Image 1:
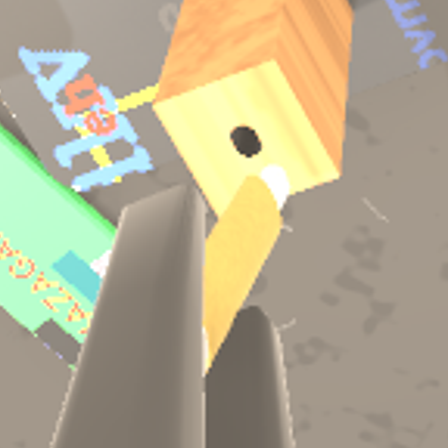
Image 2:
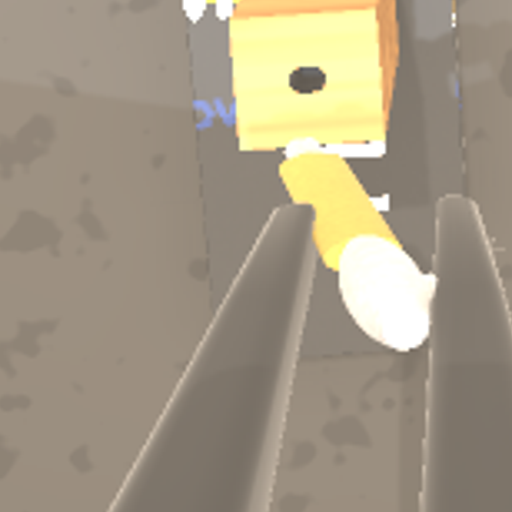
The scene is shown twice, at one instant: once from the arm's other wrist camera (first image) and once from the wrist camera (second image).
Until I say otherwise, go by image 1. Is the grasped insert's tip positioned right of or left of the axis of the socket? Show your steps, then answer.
Tip at (278, 177), socket at (246, 141)
Gap along the axis ≈ 8.8 mm
Pushed straight in, it lands at (285, 128)
Its miss has a component of 36.6 px right
Scale that way ≈ 9.35 px/mm
Offset = 36.6 / 9.35 = 3.9 mm
Answer: right
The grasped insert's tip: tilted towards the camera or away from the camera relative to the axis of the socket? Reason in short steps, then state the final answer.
Tip at (278, 177)
20 mm back along its center line: (228, 264)
If it were straight, that would be at (258, 312)
The difference has a component of 36.2 px towards the camera
At about 9.03 px/mm, that's 36.2 / 9.03 = 4.0 mm
Its back end leans asin(4.0 / 20) = 12° that way, so its tip points away from the camera
Answer: away
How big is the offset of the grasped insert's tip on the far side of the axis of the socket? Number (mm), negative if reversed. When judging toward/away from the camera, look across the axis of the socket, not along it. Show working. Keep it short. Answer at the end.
Image 1: tip at (278, 177), socket at (246, 141)
Image 2: tip at (300, 147), socket at (307, 79)
Let g be the gap along the axis, d the offset away from image 1's camera, and s the offset to the right in image 1
s ≈ 3.9 mm
In image 1 it looks 2.9 mm out along the axis: 0.57 g + 0.82 d - 0.02 s = 2.9
In image 2 it looks 1.6 mm across the axis (right is positive): -0.98 d - 0.2 s = 1.6
Solving: g = 8.7 mm, d = -2.4 mm
Answer: -2.4
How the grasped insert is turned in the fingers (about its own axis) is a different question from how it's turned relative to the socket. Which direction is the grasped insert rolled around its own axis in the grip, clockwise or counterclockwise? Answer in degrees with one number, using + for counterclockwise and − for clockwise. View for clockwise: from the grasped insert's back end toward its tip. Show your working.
Across its tip, its midline runs from (273, 166) to (282, 189)
Square in the fingers, that would run from (273, 166) to (282, 189)
So it's rolled about 0°
Answer: 0
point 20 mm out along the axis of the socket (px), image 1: (223, 262)
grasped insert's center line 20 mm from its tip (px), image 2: (335, 206)
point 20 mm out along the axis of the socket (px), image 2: (287, 138)
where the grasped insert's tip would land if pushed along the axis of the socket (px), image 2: (309, 121)
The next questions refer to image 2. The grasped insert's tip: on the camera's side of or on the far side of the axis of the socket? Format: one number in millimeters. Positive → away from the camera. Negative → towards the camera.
4.4
